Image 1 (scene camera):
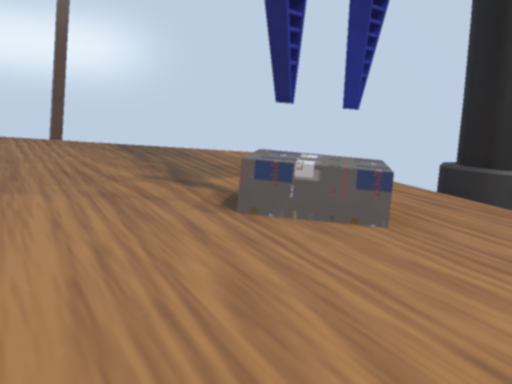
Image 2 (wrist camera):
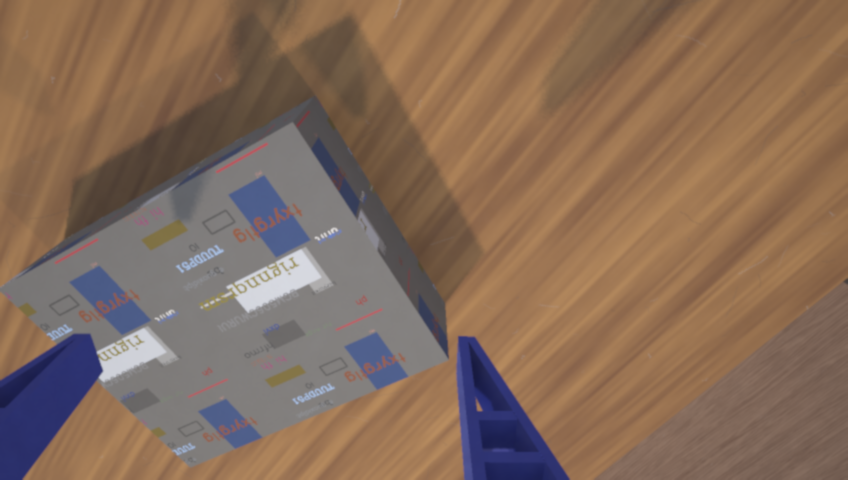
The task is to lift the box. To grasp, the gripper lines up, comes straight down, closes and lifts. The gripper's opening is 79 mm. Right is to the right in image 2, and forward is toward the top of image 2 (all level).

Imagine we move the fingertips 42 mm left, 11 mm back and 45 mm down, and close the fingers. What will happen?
A finger hits the box on the way in.

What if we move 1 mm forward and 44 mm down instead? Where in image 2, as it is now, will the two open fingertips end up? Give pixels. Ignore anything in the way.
[179, 251] and [448, 253]

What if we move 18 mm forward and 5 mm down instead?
[85, 270] and [458, 273]

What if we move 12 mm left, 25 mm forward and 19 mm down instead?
[58, 212] and [403, 215]
